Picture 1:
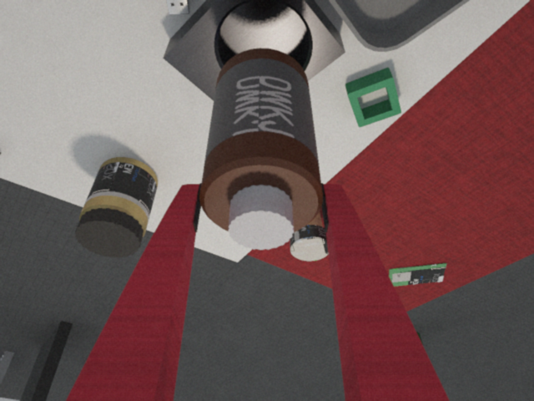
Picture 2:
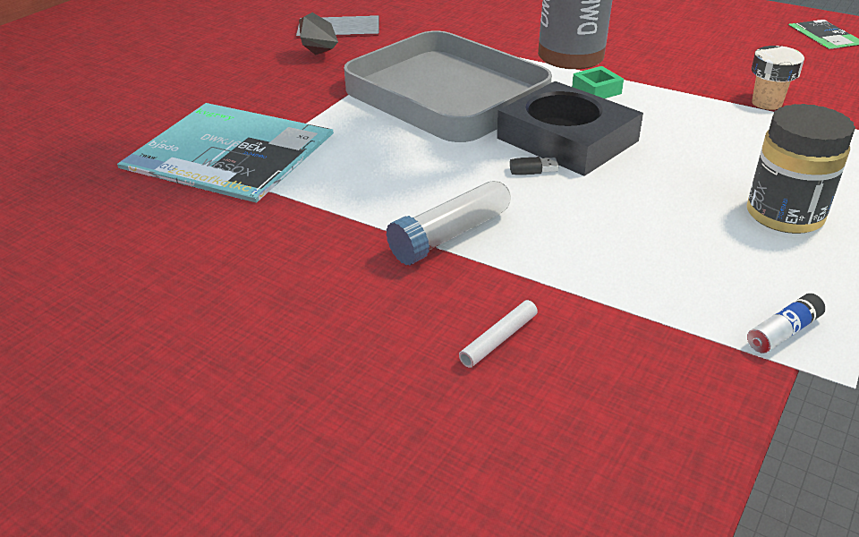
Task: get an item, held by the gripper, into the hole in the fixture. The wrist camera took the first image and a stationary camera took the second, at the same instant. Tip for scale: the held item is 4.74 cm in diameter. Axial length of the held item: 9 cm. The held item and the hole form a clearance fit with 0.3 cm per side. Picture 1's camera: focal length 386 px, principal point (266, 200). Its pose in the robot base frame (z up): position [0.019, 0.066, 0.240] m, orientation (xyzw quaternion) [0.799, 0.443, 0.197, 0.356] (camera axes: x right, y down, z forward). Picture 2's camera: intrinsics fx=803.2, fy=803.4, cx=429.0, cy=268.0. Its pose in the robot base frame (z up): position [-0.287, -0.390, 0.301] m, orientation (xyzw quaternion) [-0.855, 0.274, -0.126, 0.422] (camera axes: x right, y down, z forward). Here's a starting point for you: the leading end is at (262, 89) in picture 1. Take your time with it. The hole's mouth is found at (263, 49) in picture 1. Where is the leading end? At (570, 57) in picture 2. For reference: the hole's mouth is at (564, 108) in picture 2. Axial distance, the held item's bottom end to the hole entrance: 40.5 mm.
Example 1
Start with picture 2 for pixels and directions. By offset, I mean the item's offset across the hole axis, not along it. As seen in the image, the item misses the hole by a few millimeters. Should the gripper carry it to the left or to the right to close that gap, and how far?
To the left, 1.3 mm
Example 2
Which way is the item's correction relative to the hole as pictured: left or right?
Left
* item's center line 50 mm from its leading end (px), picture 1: (261, 155)
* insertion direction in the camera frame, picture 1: [0.00, -0.74, 0.67]
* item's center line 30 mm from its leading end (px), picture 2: (575, 16)
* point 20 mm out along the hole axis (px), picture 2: (566, 83)
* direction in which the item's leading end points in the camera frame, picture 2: [0.00, 0.79, 0.61]
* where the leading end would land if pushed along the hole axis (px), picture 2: (565, 108)
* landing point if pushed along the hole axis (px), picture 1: (263, 51)
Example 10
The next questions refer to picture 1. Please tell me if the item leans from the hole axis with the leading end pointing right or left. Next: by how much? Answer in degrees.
0 deg
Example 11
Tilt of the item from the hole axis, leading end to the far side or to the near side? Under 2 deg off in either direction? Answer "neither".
neither
